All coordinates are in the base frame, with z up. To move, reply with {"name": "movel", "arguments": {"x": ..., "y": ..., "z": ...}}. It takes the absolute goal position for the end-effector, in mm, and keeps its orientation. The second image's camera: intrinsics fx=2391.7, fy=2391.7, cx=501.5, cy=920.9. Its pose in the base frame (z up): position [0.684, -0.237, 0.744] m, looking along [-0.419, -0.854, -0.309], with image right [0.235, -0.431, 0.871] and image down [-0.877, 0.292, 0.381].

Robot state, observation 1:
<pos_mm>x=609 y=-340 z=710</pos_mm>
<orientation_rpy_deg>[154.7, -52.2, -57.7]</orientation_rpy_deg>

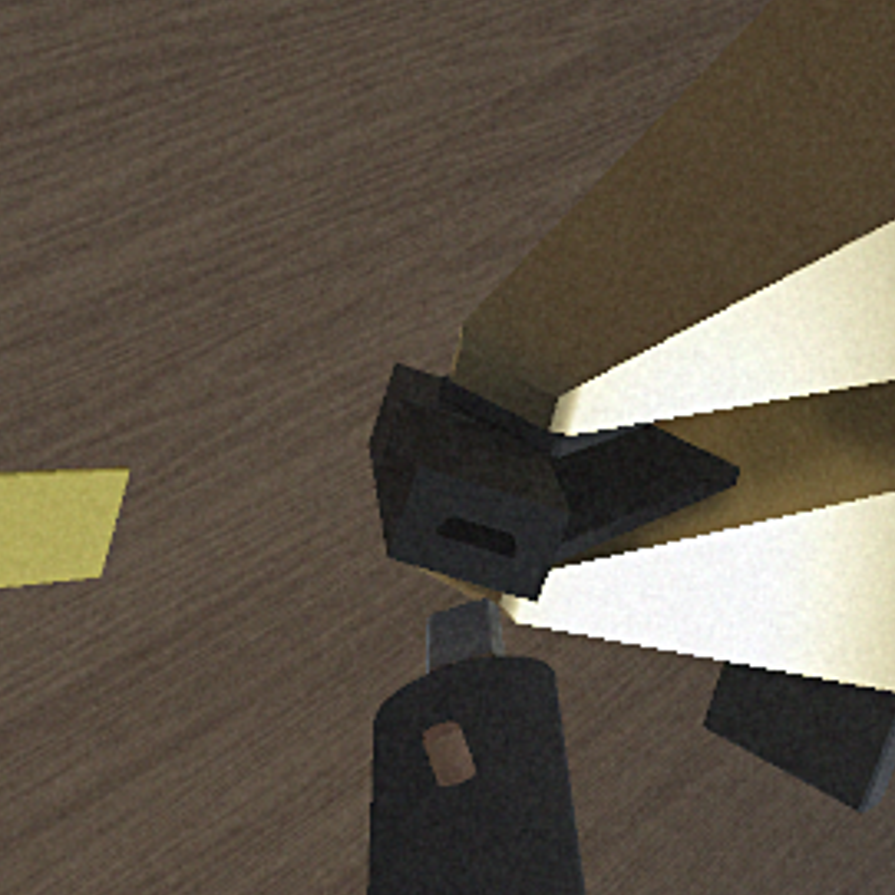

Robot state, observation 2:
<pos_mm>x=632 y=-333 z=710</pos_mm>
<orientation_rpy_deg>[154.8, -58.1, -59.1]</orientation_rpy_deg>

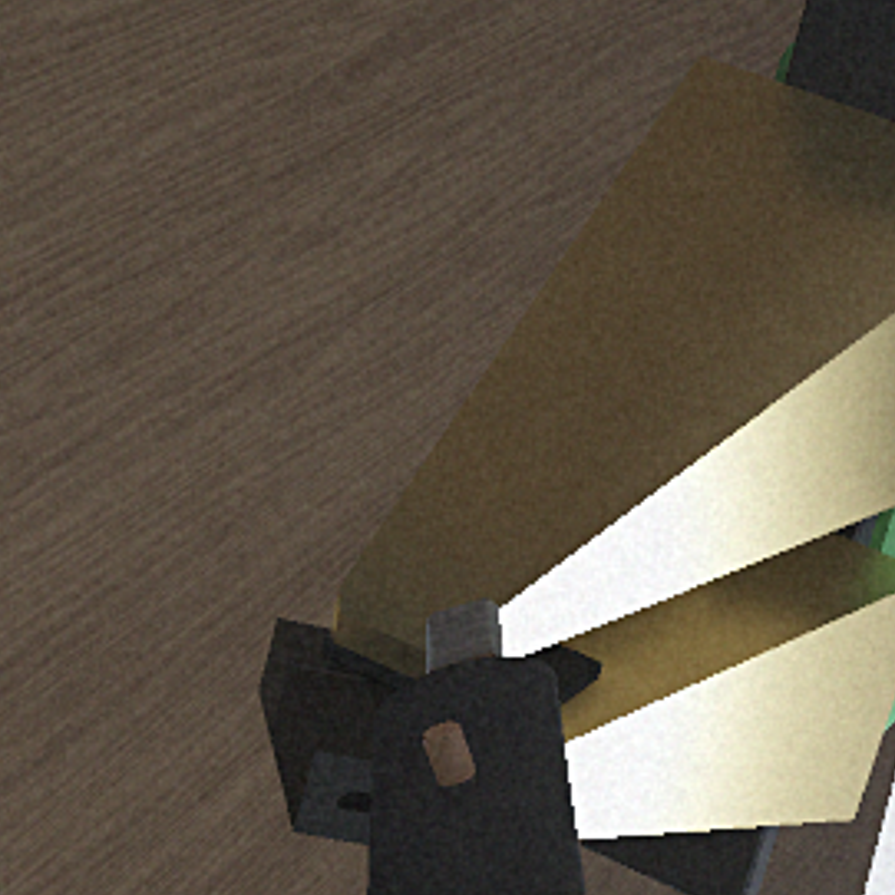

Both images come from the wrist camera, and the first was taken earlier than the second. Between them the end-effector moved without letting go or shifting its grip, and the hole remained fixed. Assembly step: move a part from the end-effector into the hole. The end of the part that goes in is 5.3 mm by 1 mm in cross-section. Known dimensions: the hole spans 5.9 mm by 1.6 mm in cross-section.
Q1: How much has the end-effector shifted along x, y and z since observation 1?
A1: x=23 y=7 z=0

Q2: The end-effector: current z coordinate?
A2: 710
